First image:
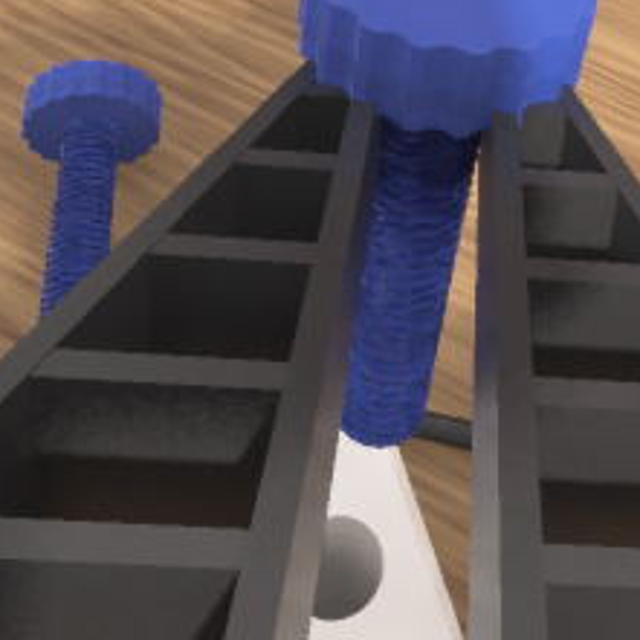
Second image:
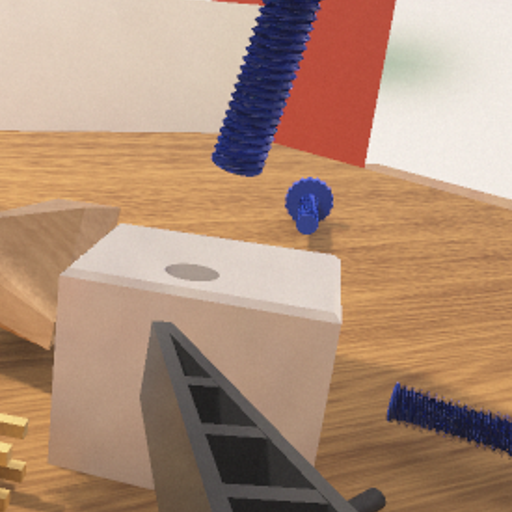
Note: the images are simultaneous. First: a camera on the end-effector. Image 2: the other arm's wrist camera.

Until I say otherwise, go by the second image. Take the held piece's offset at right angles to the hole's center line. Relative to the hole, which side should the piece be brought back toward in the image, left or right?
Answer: Left

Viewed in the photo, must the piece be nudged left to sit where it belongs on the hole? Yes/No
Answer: Yes

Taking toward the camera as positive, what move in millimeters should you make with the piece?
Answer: -9.2 mm

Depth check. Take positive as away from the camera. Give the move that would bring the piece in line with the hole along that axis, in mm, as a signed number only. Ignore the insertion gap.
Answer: +9.2

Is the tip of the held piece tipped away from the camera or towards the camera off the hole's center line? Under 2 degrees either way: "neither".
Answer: Away

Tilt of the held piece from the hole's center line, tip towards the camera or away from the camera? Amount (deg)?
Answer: Away, 10 degrees

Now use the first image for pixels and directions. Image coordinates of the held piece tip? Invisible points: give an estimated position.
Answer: [379, 409]

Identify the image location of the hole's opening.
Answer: [335, 566]

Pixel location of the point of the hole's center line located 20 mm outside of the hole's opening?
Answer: [335, 519]

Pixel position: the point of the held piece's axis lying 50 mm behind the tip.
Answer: [430, 110]

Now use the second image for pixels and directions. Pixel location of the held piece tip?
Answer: [236, 165]

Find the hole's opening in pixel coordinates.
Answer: [192, 272]

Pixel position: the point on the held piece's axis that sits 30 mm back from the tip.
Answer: [282, 29]

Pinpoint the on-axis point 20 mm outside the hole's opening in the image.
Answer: [201, 192]

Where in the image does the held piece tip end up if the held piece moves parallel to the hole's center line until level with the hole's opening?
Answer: [219, 287]

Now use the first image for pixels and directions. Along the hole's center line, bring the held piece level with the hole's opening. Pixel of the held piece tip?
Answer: [374, 487]

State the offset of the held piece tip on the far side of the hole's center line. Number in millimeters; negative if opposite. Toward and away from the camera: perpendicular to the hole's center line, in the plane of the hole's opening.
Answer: 10.3

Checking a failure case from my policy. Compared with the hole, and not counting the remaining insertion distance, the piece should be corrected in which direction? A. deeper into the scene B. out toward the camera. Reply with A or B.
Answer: B
